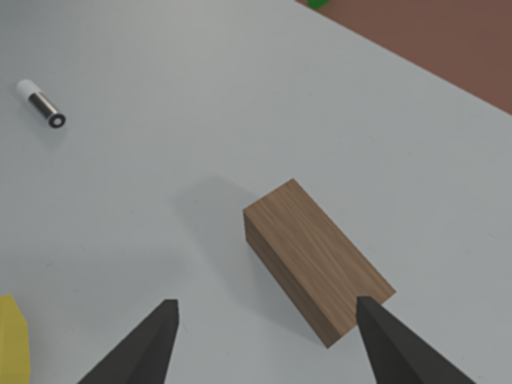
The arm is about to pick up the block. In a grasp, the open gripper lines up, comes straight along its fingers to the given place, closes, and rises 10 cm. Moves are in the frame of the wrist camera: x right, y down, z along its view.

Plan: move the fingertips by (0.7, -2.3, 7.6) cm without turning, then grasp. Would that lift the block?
No.

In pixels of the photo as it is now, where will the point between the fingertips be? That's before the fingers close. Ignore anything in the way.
(275, 228)
